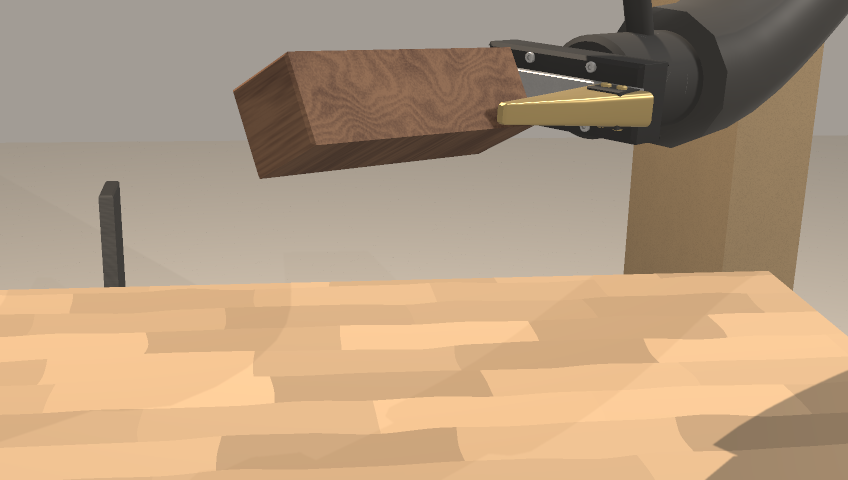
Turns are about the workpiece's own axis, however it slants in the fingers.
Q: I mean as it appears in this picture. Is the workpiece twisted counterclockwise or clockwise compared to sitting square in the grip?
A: counterclockwise
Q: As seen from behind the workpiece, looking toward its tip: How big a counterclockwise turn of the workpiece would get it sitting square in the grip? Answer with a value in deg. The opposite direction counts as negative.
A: 31.0
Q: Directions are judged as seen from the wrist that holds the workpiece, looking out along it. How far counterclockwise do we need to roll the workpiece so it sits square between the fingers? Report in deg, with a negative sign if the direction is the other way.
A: 31.0
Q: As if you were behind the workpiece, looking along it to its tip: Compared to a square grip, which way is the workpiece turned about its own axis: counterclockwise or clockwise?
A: clockwise
